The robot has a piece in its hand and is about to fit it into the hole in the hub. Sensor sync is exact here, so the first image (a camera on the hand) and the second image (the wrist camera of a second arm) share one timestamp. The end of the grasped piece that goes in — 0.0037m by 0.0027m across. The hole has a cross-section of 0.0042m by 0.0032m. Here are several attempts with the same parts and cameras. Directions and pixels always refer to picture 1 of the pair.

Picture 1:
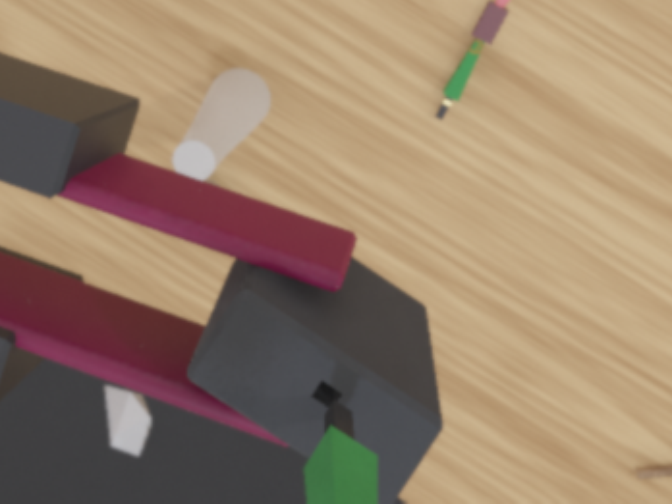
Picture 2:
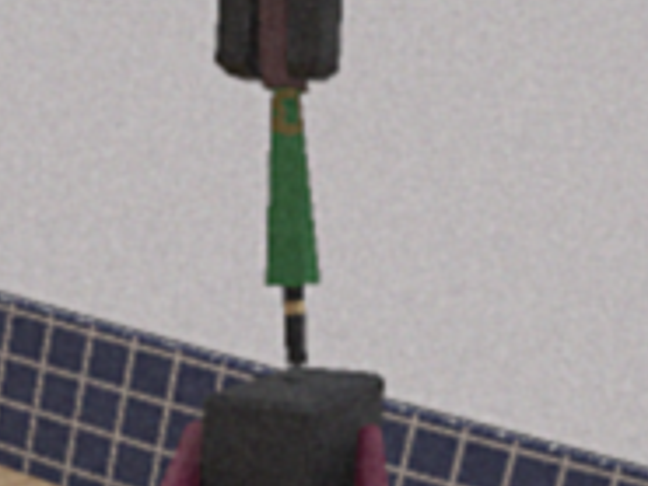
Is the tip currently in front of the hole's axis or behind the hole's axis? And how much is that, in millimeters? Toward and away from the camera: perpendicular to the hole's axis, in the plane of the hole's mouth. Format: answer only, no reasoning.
1.2 mm behind

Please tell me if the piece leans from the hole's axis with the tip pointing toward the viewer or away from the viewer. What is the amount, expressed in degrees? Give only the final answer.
4.5° away

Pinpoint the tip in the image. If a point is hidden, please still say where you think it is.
(338, 412)

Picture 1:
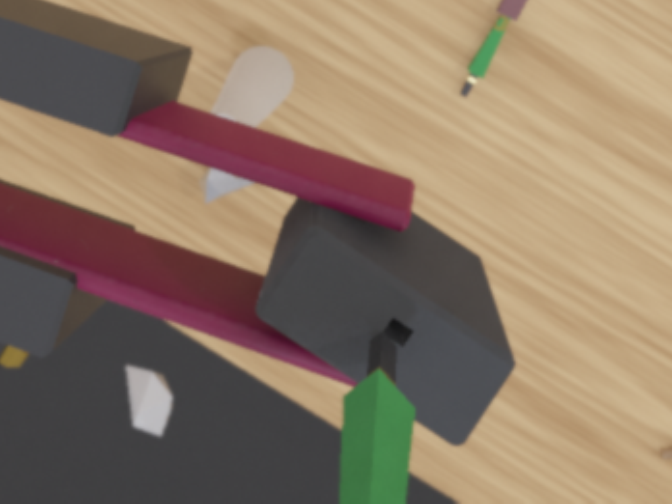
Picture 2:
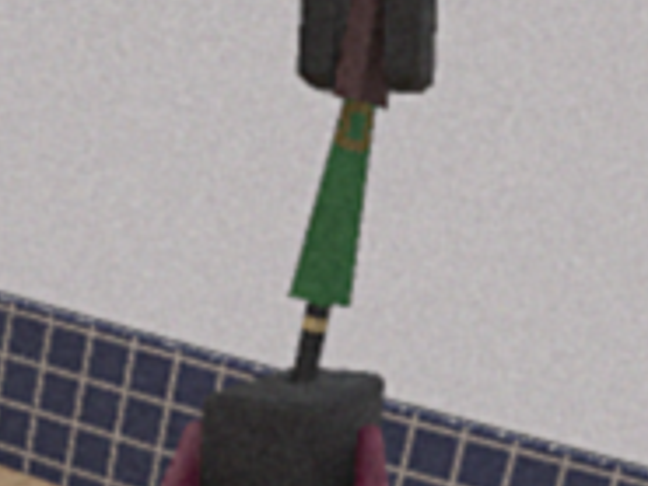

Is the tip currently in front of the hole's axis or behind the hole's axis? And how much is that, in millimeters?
1.4 mm behind

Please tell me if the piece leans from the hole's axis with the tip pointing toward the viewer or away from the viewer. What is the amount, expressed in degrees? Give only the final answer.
7.7° toward

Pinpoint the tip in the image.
(383, 342)

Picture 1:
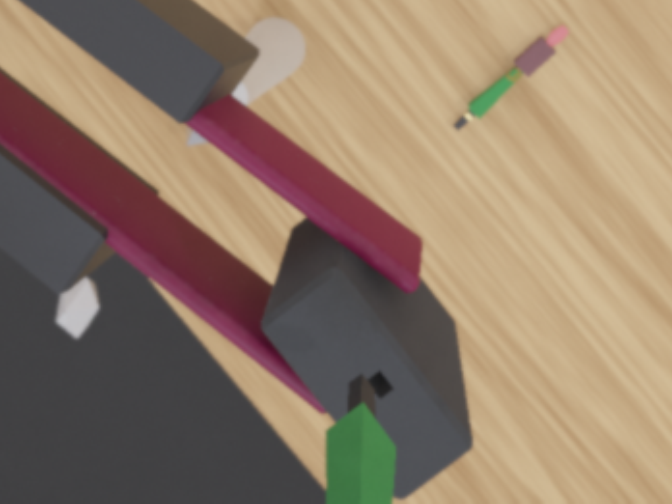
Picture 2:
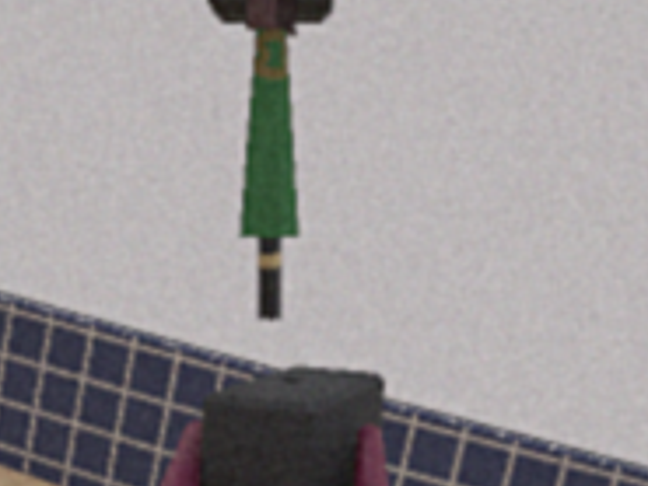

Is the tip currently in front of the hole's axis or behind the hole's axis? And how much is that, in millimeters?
6.4 mm in front

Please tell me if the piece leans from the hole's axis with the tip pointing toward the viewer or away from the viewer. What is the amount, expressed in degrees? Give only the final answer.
2.0° away

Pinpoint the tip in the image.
(361, 386)

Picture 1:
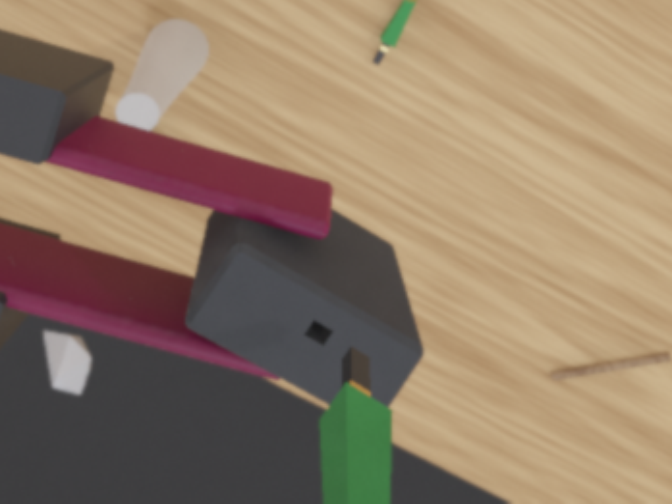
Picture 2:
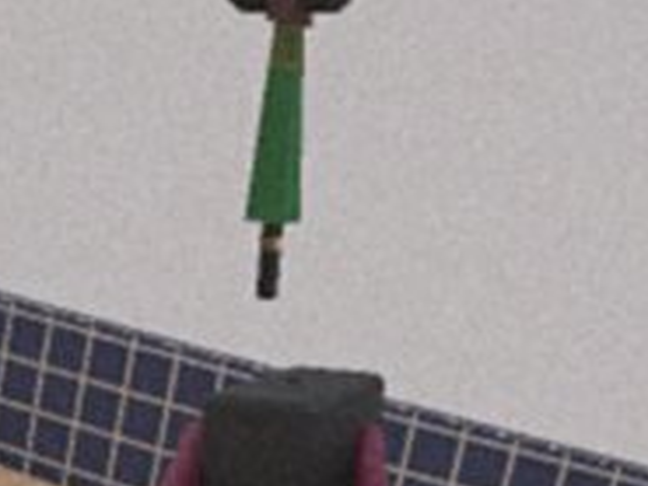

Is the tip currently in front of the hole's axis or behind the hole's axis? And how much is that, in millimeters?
2.8 mm in front

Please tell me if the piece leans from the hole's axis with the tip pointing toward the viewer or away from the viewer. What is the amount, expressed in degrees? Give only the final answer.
0.2° toward

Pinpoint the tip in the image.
(355, 357)
